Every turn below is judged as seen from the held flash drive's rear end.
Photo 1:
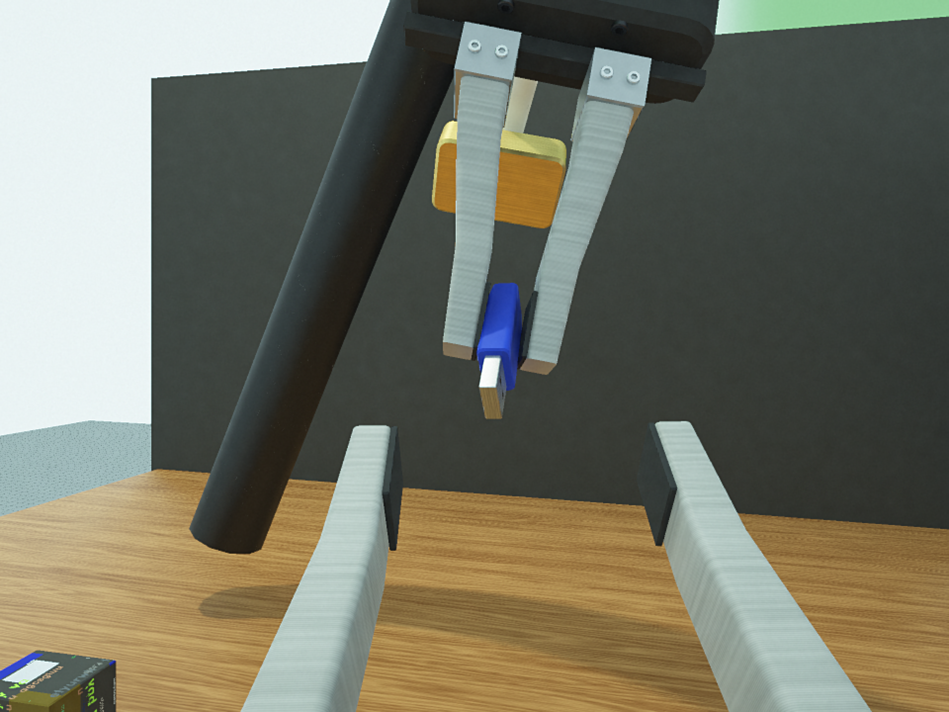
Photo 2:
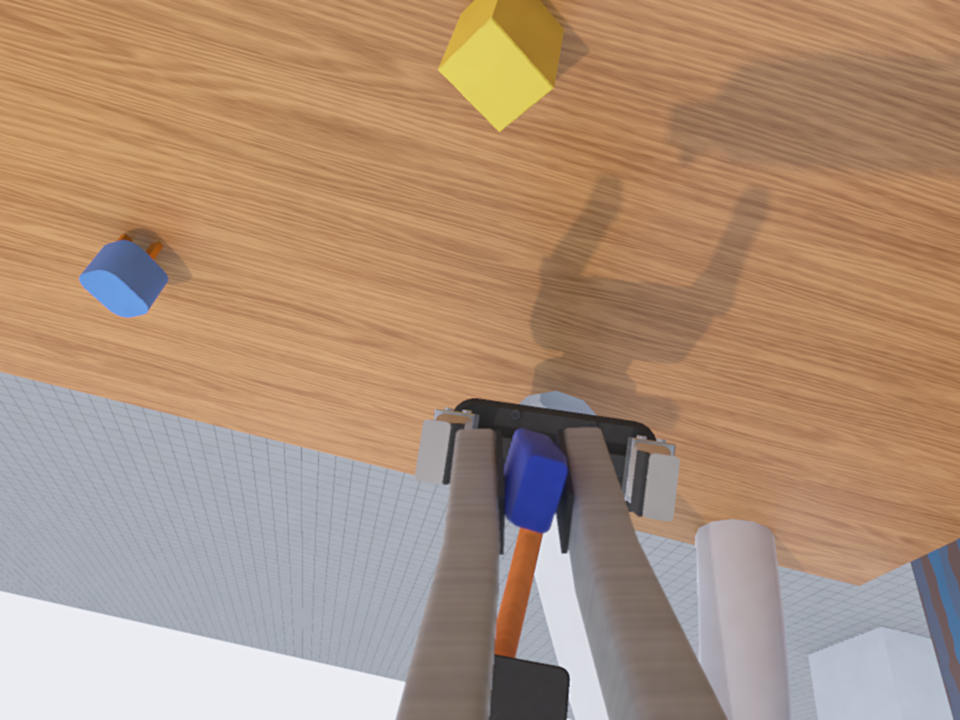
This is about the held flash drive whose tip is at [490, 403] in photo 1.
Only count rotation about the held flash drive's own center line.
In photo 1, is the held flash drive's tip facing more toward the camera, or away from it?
Toward
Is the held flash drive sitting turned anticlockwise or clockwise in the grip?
Clockwise
